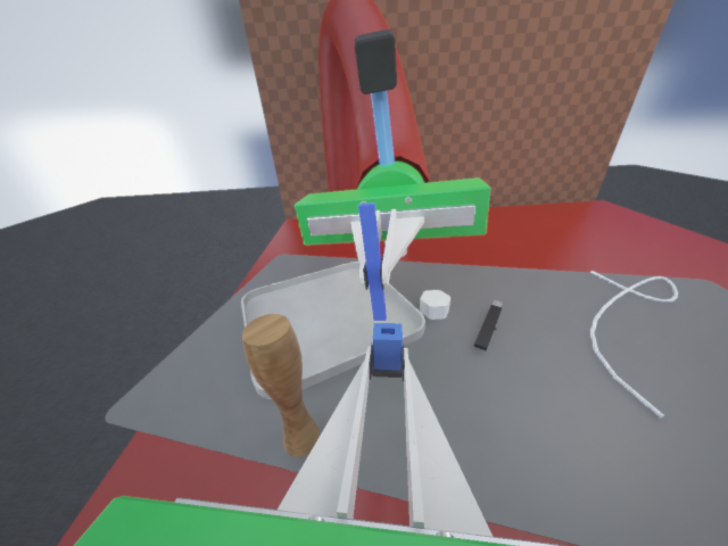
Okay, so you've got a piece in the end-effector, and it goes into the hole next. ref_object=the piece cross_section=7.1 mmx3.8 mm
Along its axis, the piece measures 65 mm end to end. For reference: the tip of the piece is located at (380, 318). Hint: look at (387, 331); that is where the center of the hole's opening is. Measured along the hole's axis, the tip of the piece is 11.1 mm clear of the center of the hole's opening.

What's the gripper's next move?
Swing the piece's back end 5° right and 2° closer to the camera, pivoting on its leading end. Turn it 4° counterclockwise, as seen from its back end. Shift the piece 4 mm right and 2 mm farther from the camera. Then slide it straight in.

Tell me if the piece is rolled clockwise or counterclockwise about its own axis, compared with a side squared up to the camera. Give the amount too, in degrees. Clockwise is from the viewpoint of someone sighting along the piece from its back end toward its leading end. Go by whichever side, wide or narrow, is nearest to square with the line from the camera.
Unclear from this view: probably between 14° clockwise and 18° counterclockwise. A closer look or another angle would help.

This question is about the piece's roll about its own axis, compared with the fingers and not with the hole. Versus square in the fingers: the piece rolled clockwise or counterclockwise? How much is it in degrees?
Hard to tell from this view: probably between 6° clockwise and 26° counterclockwise. I'd look again from closer, or from another side.
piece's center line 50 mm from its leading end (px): (370, 235)
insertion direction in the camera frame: [0.03, 0.85, 0.52]
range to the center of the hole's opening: 16.1 cm
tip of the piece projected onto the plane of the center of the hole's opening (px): (380, 333)
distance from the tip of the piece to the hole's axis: 5 mm
